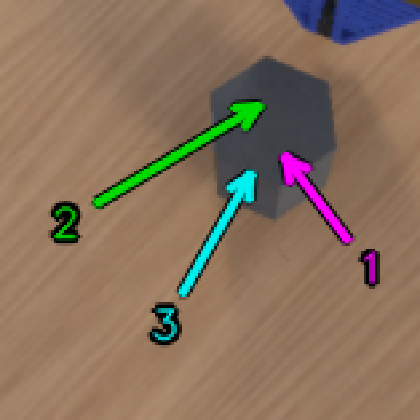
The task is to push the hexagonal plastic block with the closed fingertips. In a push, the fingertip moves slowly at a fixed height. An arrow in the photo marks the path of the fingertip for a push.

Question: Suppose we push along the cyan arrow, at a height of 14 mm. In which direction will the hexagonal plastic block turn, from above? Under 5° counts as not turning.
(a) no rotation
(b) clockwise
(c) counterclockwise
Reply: a
